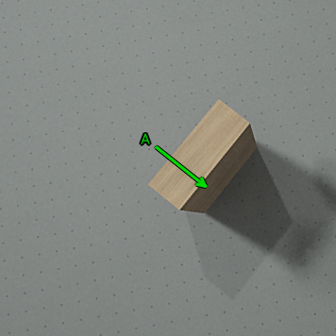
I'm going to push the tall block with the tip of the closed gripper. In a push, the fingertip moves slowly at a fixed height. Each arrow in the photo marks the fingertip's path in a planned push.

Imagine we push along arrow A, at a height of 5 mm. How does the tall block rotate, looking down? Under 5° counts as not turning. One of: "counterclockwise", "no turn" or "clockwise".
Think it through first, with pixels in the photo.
The push goes from (156, 147) to (205, 186).
In the photo, it goes mostly right.
The center of mass is at (210, 163). Projected to the push's height, it's at (218, 169).
The push's line passes below the center of mass.
Pushing right, below the center of mass, turns it counterclockwise.
Answer: counterclockwise
